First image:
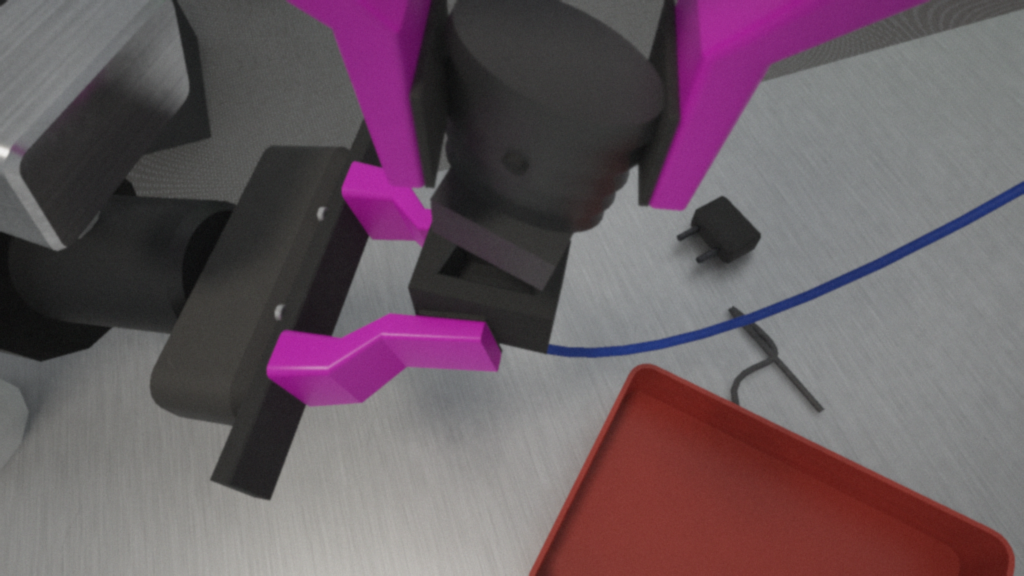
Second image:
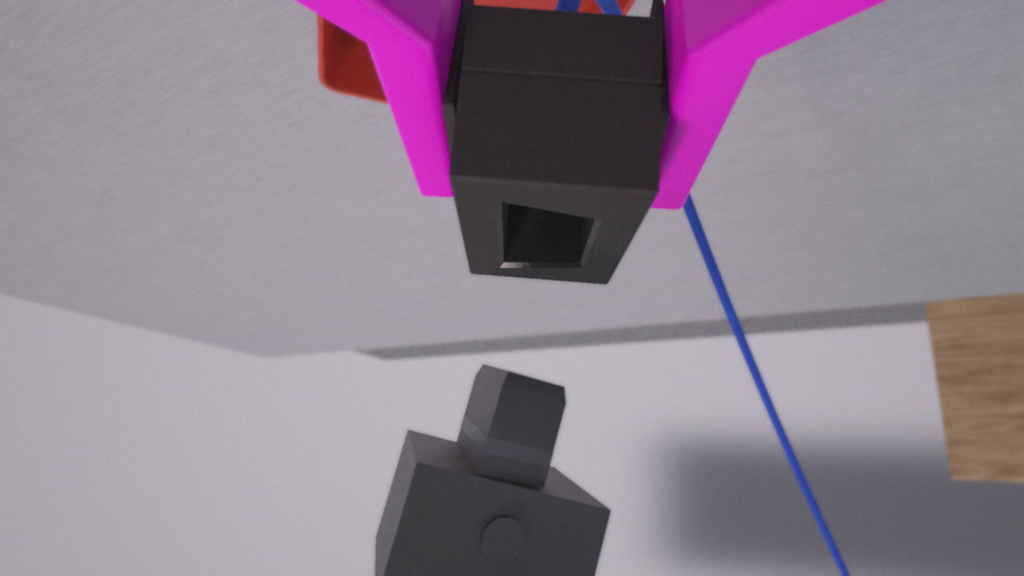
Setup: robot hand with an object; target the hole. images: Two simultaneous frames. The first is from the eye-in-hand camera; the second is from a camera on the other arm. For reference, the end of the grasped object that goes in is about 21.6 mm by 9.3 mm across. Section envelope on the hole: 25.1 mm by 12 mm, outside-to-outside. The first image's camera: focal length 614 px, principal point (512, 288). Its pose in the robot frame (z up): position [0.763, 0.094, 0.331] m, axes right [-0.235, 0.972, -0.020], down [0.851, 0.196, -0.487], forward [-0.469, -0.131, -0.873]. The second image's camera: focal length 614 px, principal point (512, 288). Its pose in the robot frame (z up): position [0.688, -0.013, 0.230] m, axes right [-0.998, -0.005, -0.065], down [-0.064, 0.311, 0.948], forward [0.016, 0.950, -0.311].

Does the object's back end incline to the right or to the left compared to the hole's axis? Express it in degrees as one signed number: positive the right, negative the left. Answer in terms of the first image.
5
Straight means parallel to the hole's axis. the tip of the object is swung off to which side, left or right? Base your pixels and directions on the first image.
left
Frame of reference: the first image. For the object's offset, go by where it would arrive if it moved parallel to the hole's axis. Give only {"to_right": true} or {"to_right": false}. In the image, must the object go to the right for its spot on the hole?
{"to_right": false}
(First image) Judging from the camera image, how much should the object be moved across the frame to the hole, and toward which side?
4 mm toward the left
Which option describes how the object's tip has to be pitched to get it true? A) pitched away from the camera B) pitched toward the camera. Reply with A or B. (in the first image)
B
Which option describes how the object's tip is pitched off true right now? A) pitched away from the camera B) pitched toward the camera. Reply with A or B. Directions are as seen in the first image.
A
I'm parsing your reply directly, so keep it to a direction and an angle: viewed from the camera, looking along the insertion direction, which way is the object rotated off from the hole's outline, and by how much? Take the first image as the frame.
clockwise 14°
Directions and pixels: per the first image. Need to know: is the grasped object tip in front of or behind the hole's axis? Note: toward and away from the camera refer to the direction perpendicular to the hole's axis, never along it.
In front
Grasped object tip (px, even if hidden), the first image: (509, 233)
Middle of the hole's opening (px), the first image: (491, 262)
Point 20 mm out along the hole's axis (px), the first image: (490, 218)
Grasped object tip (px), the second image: (522, 374)
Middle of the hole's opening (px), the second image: (544, 242)
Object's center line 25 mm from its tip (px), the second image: (472, 554)
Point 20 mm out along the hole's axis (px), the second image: (534, 385)
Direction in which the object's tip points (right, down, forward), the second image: [0.27, -0.95, 0.13]
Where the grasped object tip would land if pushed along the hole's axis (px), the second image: (531, 253)
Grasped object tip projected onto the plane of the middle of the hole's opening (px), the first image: (508, 272)
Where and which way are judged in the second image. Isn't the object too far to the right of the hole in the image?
No
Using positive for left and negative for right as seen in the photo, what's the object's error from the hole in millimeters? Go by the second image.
+2 mm
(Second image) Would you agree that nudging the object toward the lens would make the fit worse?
No
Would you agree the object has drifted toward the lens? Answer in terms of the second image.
No
